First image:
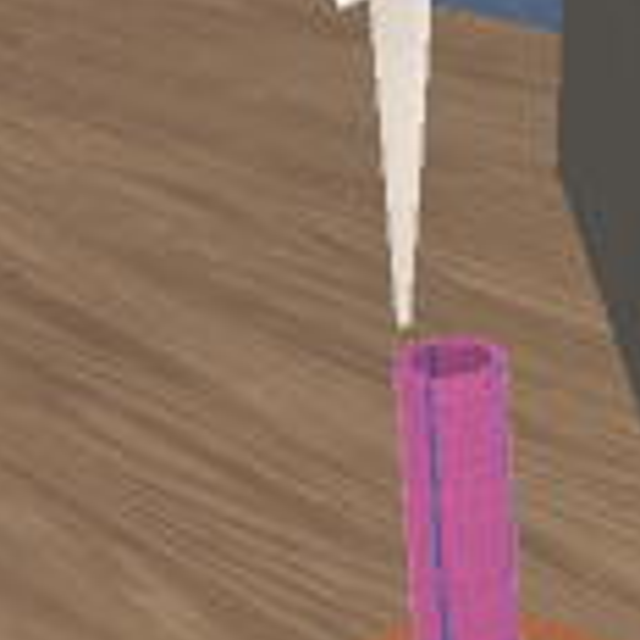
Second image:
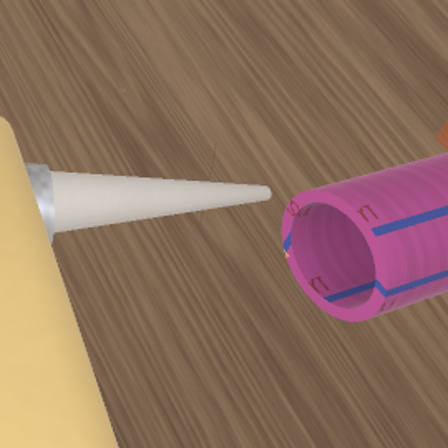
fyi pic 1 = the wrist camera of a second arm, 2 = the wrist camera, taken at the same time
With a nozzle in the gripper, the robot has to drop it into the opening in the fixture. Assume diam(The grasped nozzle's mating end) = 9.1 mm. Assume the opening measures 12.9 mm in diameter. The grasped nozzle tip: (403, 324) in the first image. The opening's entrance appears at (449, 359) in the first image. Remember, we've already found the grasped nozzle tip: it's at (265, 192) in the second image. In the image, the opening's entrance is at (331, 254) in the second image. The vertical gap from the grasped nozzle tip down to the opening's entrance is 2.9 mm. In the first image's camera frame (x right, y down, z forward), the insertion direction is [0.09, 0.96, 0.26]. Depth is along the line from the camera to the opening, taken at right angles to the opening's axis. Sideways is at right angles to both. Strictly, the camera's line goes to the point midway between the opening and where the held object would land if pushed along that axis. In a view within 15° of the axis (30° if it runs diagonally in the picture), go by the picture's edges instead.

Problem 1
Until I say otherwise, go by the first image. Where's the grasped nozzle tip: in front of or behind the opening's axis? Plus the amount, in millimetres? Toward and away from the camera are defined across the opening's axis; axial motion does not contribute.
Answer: 7.5 mm behind

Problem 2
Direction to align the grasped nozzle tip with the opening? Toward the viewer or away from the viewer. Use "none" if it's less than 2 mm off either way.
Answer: Toward

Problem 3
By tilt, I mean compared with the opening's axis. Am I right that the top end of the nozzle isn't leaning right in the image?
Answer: No

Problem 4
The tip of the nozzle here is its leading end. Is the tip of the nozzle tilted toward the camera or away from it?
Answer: toward

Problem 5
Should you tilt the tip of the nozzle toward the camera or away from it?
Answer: away

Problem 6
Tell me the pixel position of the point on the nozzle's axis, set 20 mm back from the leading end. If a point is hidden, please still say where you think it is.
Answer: (402, 188)

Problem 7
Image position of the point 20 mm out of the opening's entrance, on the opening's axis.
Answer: (440, 228)

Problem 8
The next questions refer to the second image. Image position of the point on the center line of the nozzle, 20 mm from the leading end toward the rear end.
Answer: (146, 197)

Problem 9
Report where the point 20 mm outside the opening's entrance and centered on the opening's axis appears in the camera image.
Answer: (205, 293)

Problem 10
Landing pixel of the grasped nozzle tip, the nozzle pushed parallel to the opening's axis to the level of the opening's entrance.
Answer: (282, 188)

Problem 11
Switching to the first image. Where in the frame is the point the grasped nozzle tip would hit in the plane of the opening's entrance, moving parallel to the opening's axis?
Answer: (404, 342)

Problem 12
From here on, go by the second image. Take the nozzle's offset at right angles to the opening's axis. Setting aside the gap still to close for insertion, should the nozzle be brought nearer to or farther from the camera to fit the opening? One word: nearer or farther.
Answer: nearer

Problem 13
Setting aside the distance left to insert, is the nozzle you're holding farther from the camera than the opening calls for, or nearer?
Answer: Farther
